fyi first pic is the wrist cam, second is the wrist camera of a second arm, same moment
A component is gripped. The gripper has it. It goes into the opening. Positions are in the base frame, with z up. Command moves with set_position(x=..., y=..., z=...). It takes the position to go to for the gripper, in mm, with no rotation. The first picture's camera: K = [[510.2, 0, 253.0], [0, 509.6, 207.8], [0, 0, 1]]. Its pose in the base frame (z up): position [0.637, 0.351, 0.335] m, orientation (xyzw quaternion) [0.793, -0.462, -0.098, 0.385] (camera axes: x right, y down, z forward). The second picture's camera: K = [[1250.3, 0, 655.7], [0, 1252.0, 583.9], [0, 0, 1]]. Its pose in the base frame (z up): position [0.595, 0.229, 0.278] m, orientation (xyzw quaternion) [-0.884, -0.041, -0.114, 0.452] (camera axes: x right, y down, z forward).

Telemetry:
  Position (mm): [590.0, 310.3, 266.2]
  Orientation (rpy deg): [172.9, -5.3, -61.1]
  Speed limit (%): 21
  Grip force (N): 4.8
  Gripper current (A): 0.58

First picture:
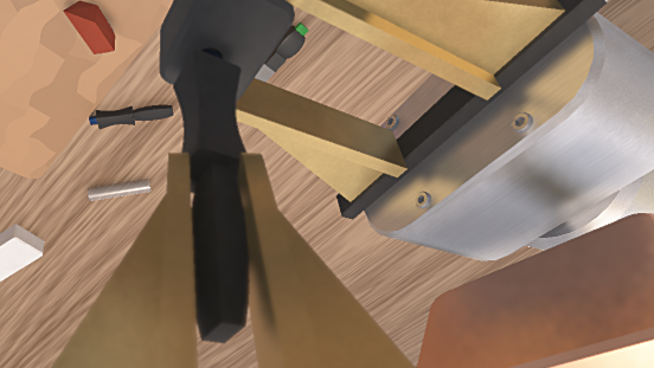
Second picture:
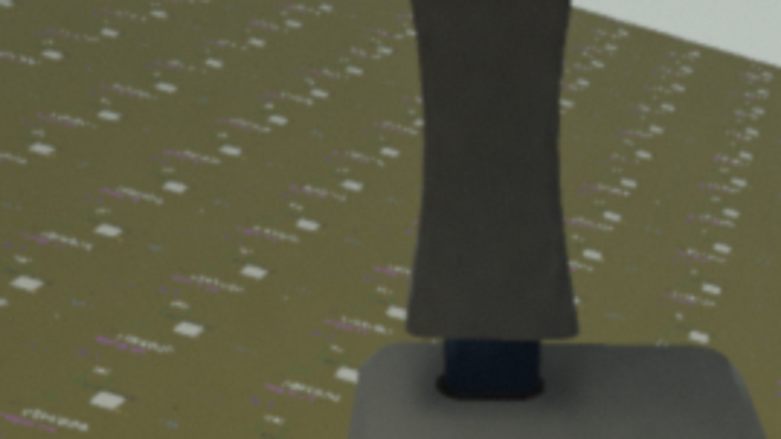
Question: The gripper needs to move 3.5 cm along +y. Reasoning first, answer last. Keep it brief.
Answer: Now at [590.0, 310.3, 266.2]
Move by [0.0, 35.0, 0.0]
x: 590.0 + 0.0 = 590.0
y: 310.3 + 35.0 = 345.3
z: 266.2 + 0.0 = 266.2
Answer: set_position(x=590.0, y=345.3, z=266.2)
